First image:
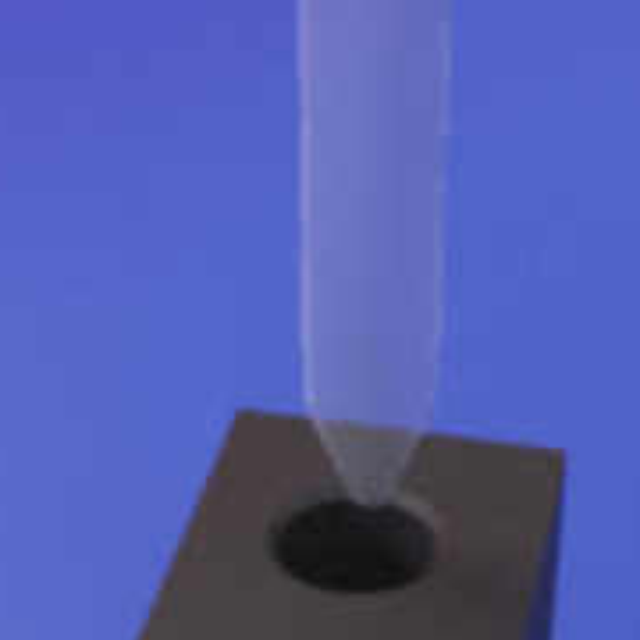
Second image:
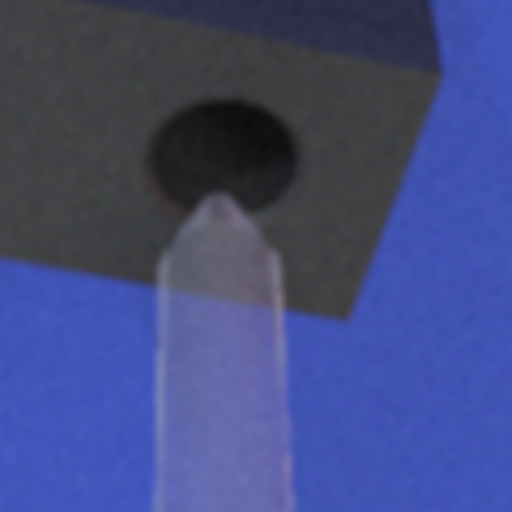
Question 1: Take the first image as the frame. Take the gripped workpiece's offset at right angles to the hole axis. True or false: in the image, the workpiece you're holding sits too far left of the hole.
False
